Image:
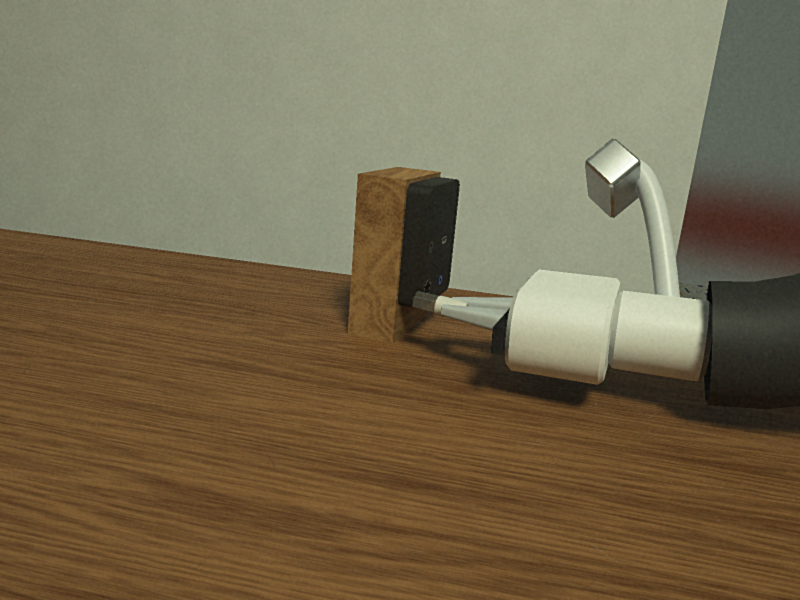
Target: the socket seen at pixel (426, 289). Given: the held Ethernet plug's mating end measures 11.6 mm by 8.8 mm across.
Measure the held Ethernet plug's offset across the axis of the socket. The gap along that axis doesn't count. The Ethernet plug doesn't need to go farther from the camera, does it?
Yes, it does.

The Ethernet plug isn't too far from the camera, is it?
No, it isn't.

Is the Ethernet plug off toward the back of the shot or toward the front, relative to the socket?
Toward the front

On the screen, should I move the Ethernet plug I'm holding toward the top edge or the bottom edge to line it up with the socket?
top

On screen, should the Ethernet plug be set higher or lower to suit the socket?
higher

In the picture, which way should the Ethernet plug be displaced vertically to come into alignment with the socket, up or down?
Up
